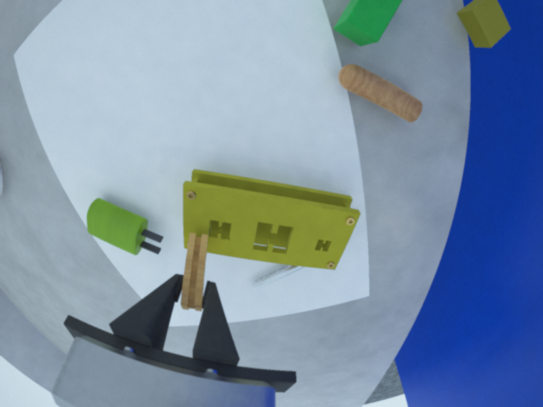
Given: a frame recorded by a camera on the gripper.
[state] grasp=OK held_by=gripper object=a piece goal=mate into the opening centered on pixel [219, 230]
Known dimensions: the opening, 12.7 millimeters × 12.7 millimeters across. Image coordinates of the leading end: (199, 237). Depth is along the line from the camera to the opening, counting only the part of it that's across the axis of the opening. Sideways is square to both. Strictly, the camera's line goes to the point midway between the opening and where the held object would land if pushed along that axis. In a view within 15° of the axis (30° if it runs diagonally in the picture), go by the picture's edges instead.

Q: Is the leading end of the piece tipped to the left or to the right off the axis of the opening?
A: Left

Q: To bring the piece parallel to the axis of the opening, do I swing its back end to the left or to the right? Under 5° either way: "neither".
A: Left

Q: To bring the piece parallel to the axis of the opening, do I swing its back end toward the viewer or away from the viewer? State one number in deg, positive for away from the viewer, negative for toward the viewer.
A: -19

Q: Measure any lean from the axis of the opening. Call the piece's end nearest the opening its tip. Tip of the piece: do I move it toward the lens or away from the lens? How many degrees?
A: Away from the lens, 19°

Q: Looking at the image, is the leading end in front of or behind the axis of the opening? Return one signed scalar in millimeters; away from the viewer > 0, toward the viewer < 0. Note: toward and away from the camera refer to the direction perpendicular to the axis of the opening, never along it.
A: +8

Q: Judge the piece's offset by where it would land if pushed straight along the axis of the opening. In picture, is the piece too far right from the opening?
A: No

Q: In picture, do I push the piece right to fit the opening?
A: Yes
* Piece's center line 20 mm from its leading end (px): (195, 267)
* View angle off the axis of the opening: 38°
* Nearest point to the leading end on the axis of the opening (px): (218, 233)
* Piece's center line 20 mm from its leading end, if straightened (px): (190, 260)
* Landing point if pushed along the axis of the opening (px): (200, 234)
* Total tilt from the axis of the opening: 22°
